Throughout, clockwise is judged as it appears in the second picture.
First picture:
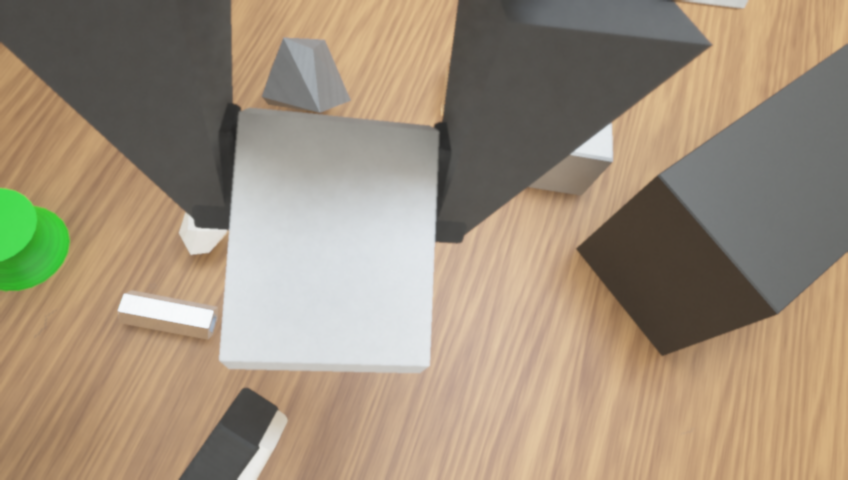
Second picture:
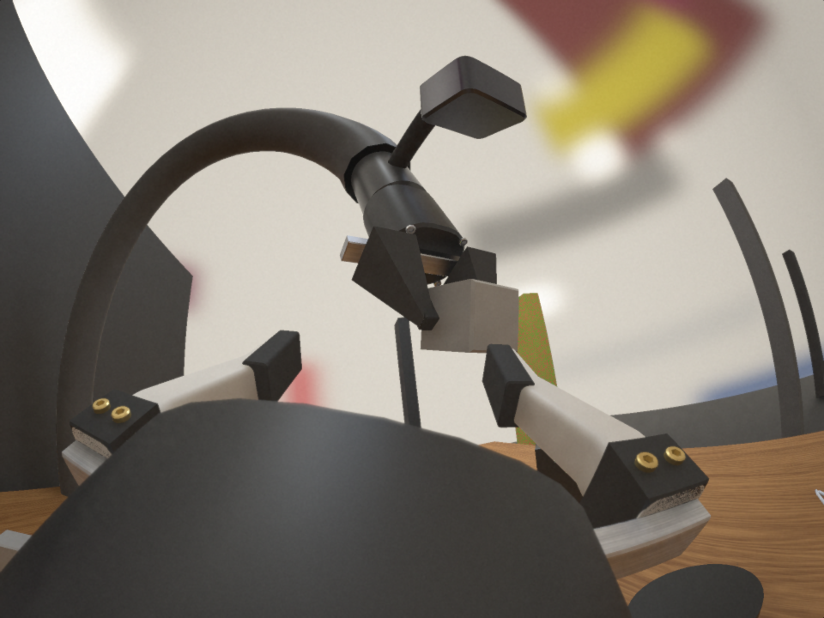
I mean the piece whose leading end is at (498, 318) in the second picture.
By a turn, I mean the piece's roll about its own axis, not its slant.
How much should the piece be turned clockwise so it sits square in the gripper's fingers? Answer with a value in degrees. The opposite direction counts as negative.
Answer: -2

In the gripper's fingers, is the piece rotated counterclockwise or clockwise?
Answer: Clockwise
